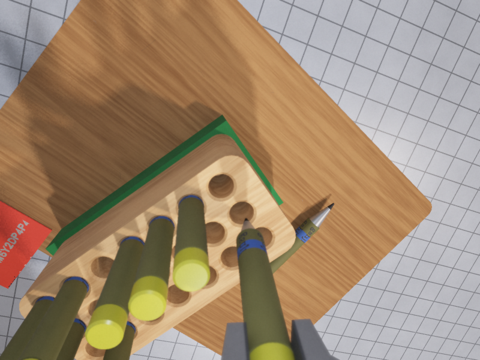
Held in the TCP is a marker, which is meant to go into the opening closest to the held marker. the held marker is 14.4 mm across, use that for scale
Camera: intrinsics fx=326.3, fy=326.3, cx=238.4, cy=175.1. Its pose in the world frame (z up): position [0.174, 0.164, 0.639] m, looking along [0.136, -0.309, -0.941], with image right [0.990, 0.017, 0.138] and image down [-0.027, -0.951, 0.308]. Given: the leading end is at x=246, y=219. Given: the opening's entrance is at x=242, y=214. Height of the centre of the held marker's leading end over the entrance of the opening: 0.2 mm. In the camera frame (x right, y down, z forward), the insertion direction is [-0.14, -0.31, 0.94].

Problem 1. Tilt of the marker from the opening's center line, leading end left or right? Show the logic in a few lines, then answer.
Leading end at x=246, y=219
50 mm back along its center line: x=254, y=267
If it were straight, that would be at x=263, y=267
The difference has a component of 8.6 px left
At about 2.22 px/mm, that's 8.6 / 2.22 = 3.9 mm
Its tail end leans asin(3.9 / 50) = 4° that way, so its leading end points right
Final answer: right
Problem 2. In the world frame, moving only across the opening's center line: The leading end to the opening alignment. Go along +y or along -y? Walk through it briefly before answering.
Move right ≈ -1.2 mm, along [0.94, 0.33, 0.00]
Move to the far side ≈ -4.0 mm, along [0.33, -0.94, 0.00]
y: -1.2 × 0.33 + -4.0 × -0.94 = 3.4 mm
Final answer: +y
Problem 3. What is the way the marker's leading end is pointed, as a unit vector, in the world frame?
[0.08, 0.00, -1.00]
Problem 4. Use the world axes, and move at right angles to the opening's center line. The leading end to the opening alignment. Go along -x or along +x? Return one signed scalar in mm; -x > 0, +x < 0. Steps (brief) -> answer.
Move right ≈ -1.2 mm, along [0.94, 0.33, 0.00]
Move to the far side ≈ -4.0 mm, along [0.33, -0.94, 0.00]
x: -1.2 × 0.94 + -4.0 × 0.33 = -2.4 mm
Final answer: 2.4
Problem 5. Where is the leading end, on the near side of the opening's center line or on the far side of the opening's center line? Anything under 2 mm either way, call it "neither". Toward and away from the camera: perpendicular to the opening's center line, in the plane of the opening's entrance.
far side
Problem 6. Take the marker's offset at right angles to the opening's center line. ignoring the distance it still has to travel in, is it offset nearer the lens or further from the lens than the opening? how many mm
further from the lens, 4.0 mm
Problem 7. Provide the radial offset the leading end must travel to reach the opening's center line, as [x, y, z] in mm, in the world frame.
[-2.5, 3.4, 0.0]
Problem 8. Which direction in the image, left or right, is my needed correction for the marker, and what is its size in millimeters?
Left, 1.2 mm
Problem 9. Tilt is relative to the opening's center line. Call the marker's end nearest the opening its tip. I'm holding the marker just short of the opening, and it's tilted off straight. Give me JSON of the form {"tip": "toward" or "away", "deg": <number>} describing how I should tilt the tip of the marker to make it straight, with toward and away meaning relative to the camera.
{"tip": "toward", "deg": 2}
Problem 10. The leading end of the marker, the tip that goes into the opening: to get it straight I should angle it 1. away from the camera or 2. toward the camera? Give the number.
2
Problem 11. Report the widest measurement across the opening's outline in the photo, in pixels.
25
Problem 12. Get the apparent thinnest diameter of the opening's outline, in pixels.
23
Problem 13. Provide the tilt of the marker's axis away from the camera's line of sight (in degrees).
26
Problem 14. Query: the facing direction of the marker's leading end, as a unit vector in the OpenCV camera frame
[-0.05, -0.31, 0.95]
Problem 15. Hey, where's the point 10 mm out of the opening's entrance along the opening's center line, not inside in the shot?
x=244, y=221
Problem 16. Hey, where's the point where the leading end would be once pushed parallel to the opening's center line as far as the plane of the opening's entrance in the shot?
x=246, y=219
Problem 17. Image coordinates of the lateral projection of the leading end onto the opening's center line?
x=242, y=214
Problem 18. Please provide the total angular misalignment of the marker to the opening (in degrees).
5
